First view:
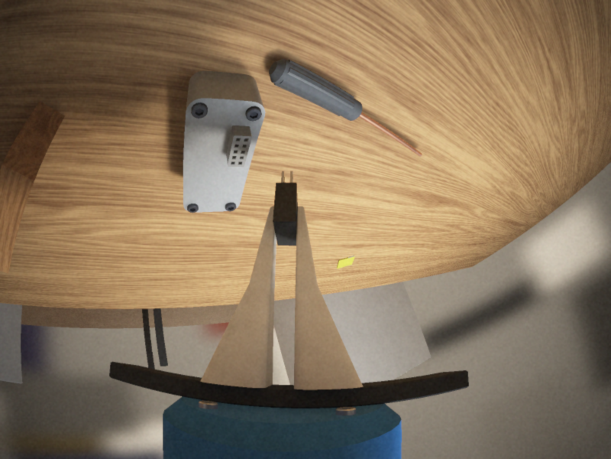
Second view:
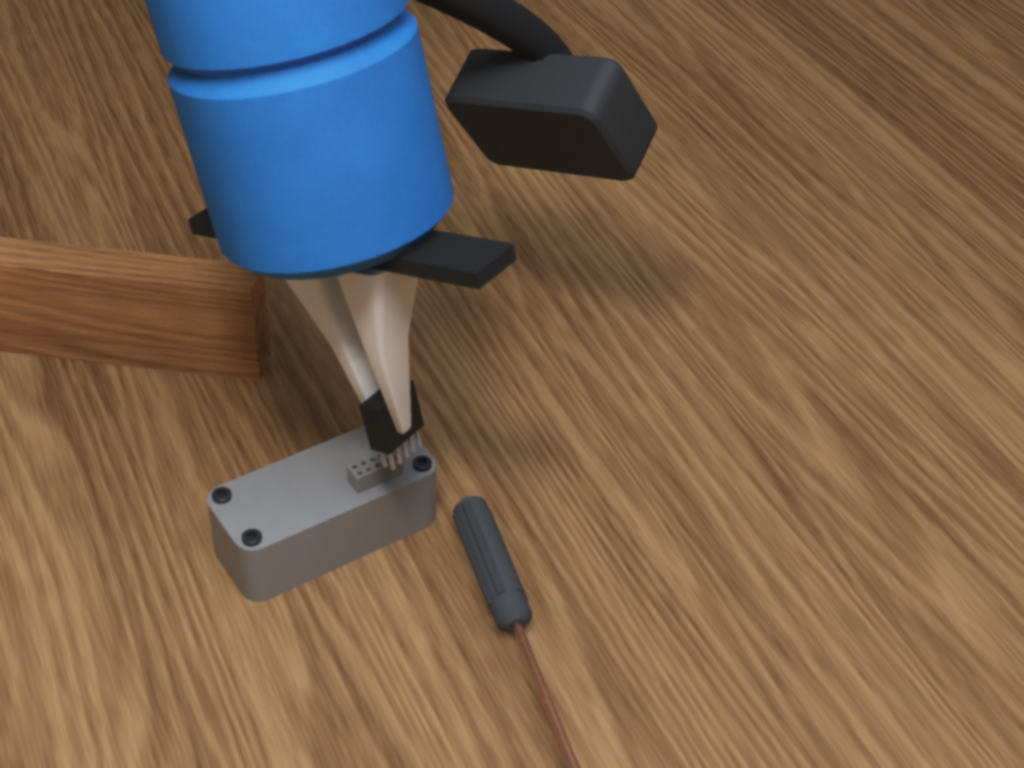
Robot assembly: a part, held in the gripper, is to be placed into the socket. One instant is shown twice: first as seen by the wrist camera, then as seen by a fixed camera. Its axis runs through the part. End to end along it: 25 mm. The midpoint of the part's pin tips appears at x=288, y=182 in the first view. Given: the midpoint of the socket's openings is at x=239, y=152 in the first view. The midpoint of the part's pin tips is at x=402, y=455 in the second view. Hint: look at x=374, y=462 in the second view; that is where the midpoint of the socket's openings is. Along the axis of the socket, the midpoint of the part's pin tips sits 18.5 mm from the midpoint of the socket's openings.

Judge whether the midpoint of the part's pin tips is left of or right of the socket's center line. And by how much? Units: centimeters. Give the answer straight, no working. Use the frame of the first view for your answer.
Right, 1.75 cm

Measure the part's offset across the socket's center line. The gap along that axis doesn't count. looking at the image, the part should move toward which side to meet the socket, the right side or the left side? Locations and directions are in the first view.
the left side

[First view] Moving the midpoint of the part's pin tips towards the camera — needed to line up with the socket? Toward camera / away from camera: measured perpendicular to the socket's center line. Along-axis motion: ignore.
Yes

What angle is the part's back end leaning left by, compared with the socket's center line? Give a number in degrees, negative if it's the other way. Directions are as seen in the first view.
16

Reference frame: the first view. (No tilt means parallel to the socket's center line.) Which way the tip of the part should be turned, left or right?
It should be turned to the left.

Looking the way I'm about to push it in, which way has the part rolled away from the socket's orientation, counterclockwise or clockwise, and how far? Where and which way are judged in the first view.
Counterclockwise, 21°.

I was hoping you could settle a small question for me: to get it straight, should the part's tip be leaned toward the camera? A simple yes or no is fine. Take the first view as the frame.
Yes
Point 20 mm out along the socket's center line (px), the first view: x=245, y=185
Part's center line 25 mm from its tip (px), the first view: x=285, y=234
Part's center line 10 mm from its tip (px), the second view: x=396, y=431
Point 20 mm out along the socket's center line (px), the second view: x=373, y=419
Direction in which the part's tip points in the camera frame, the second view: [0.18, 0.84, 0.52]
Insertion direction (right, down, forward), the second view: [-0.03, 0.75, 0.67]
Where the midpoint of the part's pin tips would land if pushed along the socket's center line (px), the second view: x=403, y=494
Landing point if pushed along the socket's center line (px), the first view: x=279, y=153
